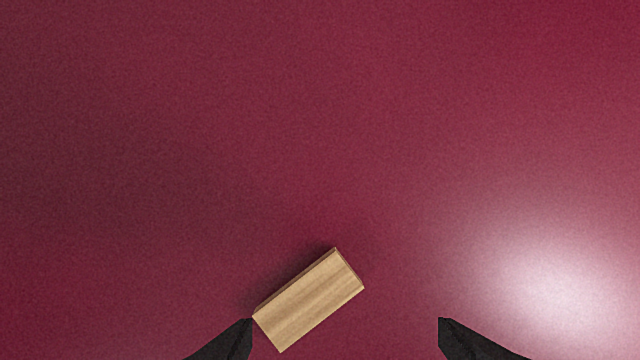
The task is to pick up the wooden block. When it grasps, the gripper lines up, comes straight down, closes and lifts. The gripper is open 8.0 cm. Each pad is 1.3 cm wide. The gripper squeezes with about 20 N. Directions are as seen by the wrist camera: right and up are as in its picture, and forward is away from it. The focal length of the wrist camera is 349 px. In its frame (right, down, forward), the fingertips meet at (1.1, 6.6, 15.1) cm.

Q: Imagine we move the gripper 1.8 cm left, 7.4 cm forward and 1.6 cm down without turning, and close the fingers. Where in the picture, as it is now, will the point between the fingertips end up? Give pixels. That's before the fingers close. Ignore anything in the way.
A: (309, 306)

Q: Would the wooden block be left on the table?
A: Yes
